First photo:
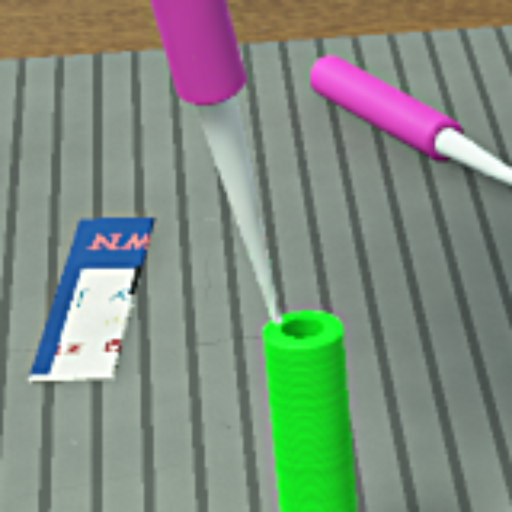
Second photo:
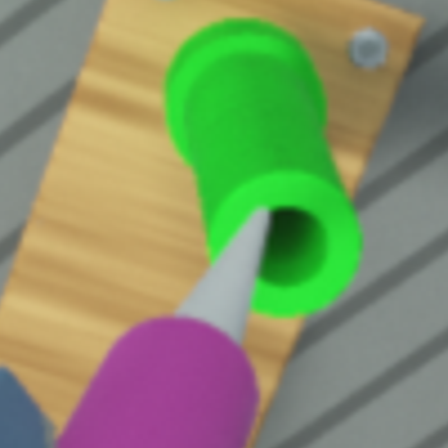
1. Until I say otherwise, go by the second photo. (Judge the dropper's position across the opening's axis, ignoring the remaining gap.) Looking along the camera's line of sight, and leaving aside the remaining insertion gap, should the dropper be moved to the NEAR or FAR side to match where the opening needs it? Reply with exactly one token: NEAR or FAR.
FAR
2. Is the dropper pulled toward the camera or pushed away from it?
pulled
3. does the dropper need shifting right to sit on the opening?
yes
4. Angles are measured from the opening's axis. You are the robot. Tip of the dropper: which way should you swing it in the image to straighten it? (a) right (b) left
b
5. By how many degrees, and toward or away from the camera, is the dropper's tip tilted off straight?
5.2 degrees, away from the camera.
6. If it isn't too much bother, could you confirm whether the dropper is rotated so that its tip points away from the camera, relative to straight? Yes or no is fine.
Yes
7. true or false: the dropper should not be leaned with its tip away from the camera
true
